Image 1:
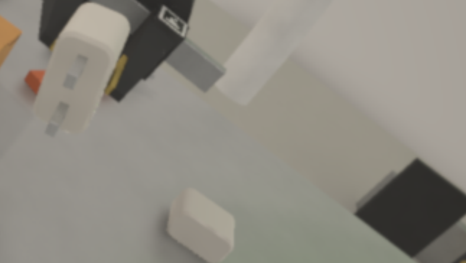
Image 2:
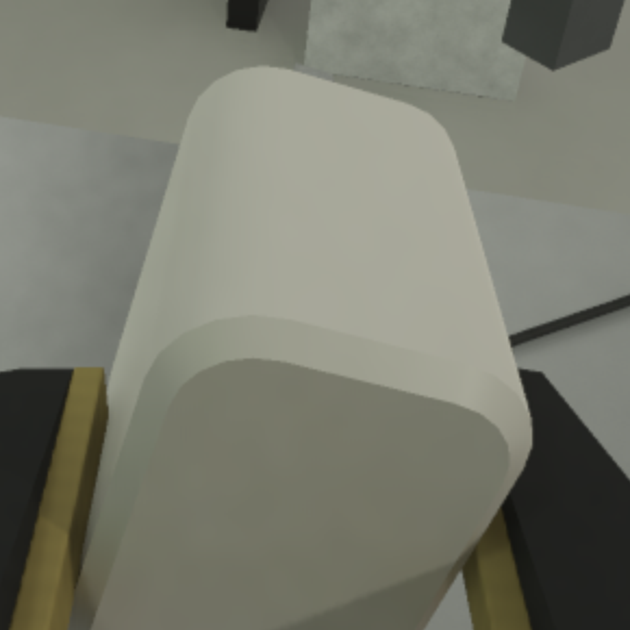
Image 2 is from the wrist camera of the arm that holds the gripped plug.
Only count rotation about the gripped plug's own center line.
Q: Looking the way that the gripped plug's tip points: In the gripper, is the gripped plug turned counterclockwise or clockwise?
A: Clockwise
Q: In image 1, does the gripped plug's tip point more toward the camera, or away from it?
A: Toward
